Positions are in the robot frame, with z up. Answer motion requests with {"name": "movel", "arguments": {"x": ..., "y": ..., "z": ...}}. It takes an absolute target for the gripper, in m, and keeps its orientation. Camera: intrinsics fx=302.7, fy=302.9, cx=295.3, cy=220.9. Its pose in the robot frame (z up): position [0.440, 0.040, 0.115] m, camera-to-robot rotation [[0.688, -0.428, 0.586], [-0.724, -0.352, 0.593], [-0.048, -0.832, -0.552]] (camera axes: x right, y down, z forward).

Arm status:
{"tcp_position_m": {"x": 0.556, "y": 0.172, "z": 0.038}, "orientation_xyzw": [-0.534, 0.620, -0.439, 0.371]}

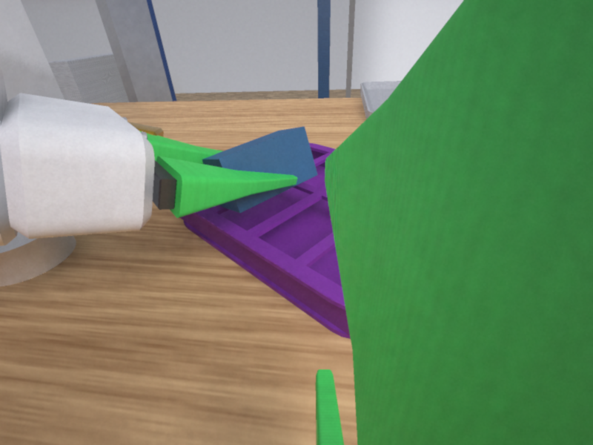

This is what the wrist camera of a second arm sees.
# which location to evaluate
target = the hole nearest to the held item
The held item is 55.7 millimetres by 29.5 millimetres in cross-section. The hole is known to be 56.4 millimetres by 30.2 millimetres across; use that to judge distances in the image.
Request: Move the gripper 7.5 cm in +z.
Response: {"name": "movel", "arguments": {"x": 0.556, "y": 0.172, "z": 0.113}}
